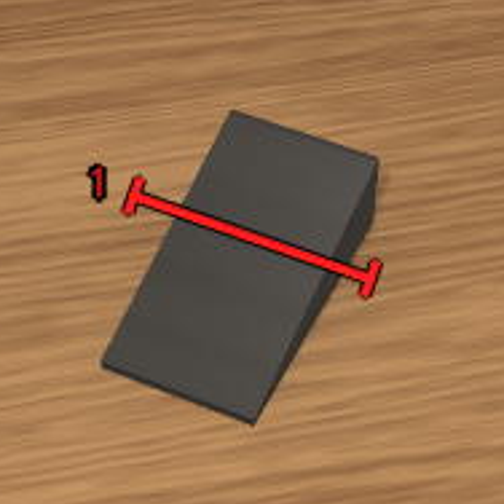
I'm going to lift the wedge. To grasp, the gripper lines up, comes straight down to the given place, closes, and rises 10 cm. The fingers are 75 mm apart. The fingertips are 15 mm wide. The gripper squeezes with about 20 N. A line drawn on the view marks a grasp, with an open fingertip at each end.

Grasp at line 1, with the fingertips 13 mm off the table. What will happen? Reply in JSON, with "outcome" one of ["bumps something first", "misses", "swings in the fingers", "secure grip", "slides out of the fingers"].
{"outcome": "secure grip"}
